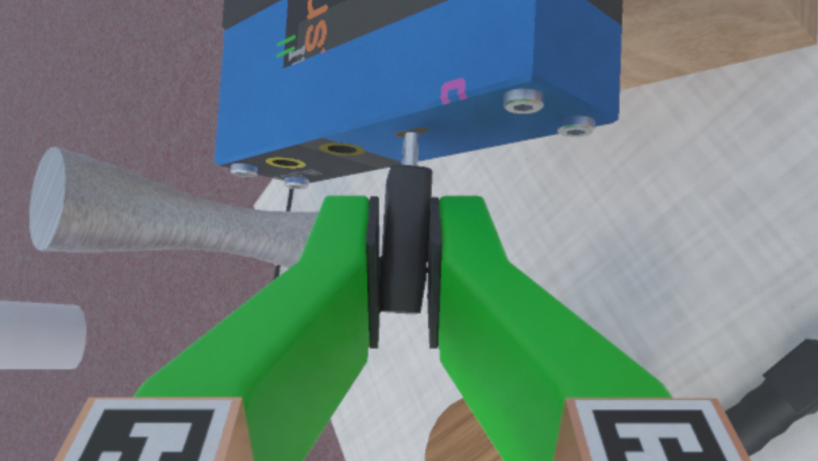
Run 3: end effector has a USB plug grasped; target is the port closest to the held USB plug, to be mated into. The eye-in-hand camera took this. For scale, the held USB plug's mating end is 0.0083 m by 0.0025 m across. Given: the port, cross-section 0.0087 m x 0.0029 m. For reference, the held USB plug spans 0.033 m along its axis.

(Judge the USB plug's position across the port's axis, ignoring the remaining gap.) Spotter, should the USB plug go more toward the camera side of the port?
No
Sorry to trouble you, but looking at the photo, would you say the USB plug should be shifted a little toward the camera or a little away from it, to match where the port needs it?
away
